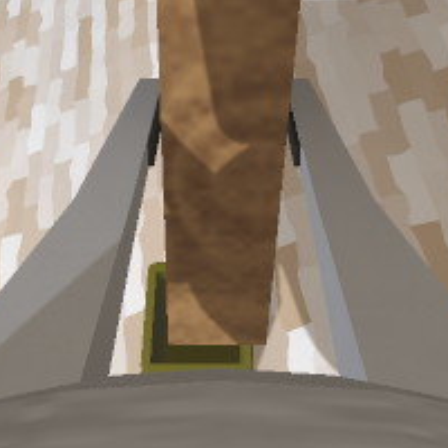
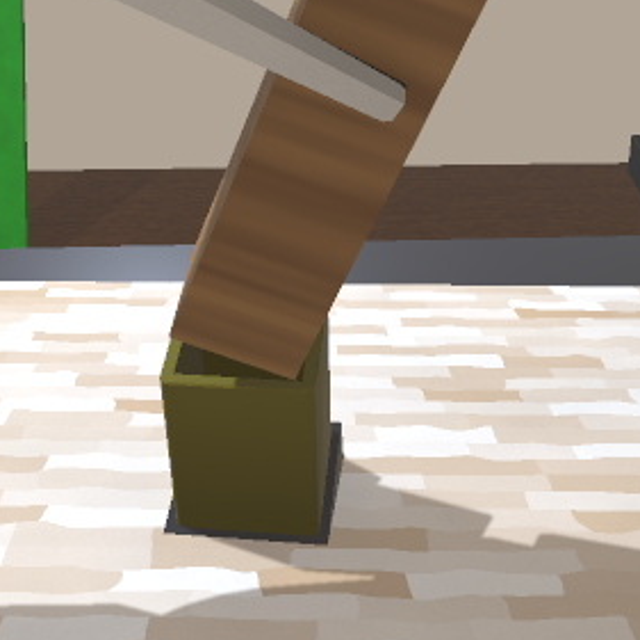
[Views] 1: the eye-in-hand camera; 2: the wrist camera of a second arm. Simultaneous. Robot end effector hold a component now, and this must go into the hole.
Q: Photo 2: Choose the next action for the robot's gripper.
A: Swing the component's rear end 21 degrees left and 6 degrees away from the camera, pivoting on its tip. Move the component 1.0 mm right and 5.6 mm away from the camera. Then push it straight in.
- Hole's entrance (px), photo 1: (197, 315)
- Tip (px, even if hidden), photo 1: (217, 304)
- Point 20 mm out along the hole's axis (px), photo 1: (195, 293)
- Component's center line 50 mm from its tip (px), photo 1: (221, 162)
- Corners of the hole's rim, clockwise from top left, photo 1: (156, 270), (241, 270), (243, 363), (150, 363)
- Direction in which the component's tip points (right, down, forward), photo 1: [-0.03, 0.86, 0.52]
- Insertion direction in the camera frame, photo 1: [0.00, 0.61, 0.79]
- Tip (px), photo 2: (240, 315)
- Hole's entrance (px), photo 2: (246, 333)
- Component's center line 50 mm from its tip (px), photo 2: (329, 118)
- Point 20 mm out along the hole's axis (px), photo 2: (241, 255)
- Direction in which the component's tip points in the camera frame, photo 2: [-0.33, 0.77, 0.55]
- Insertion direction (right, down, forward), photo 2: [0.03, 0.85, 0.53]
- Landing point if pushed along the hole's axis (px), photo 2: (243, 352)
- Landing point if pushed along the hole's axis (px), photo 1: (217, 314)
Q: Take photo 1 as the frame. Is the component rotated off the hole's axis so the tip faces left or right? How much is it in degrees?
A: Left, 3 degrees
